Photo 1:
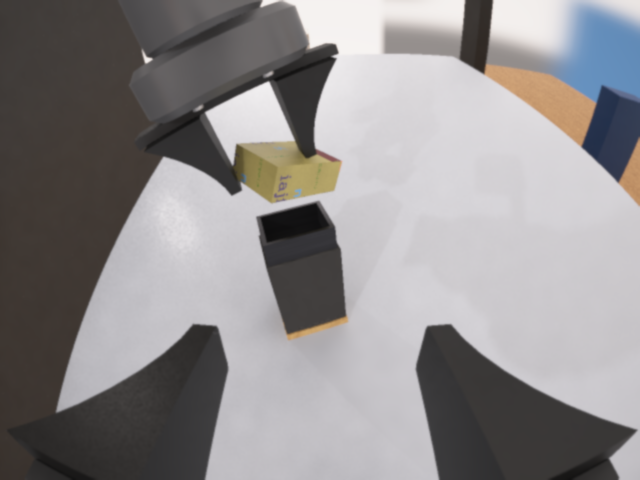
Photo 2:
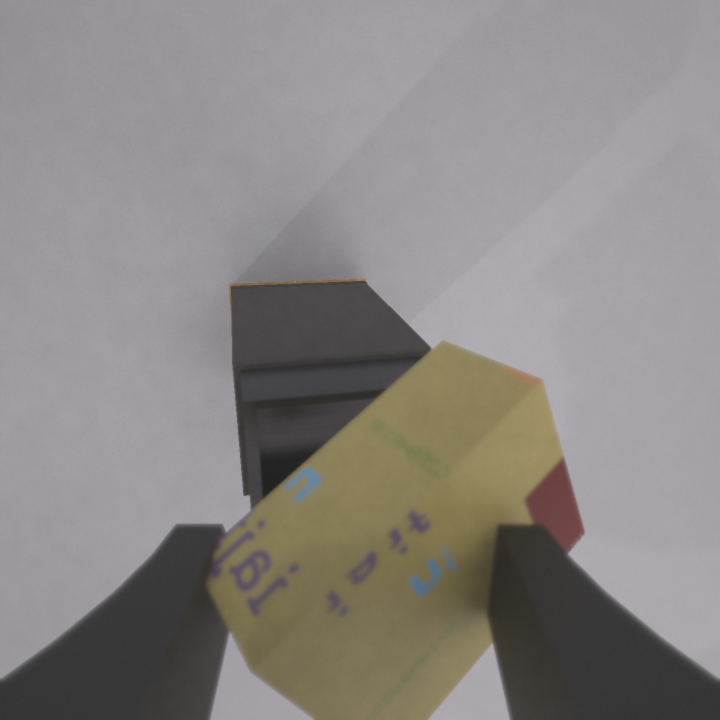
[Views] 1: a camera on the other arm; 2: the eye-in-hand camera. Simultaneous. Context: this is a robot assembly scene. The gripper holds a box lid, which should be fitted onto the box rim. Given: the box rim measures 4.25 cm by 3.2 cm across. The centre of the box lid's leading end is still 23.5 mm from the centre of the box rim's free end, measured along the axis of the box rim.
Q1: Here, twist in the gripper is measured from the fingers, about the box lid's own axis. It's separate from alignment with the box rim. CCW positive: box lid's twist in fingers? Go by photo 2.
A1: +28°
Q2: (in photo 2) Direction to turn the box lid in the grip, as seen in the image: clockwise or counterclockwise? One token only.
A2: clockwise
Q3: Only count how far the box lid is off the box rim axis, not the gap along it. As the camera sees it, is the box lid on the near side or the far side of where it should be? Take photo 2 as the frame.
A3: the near side
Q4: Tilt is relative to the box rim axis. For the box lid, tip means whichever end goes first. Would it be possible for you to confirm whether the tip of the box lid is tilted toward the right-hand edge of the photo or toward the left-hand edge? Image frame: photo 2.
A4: It is tilted toward the left-hand edge.
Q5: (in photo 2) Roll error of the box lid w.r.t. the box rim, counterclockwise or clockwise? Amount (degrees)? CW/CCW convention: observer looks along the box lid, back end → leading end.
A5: 29° counterclockwise
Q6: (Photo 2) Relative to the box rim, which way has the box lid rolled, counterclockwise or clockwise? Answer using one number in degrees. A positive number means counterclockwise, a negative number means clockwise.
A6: +29
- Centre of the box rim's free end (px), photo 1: [293, 221]
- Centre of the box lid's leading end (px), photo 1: [283, 183]
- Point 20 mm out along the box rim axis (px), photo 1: [287, 192]
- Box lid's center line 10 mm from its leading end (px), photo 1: [287, 167]
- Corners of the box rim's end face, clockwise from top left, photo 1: [255, 216], [319, 200], [335, 226], [262, 246]
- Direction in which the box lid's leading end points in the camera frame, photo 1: [-0.23, 0.84, 0.48]
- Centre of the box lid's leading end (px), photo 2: [377, 511]
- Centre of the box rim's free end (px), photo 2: [350, 460]
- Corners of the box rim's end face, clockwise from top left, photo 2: [242, 401], [450, 383], [439, 508], [252, 535]
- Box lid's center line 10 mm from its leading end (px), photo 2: [415, 546]
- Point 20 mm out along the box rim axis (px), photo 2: [374, 522]
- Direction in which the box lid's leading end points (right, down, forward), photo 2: [-0.56, -0.30, 0.78]
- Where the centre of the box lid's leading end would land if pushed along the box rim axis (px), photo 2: [347, 438]
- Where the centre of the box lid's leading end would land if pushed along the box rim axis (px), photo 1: [290, 216]
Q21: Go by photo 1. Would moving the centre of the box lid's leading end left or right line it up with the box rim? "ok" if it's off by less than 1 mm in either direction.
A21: Right
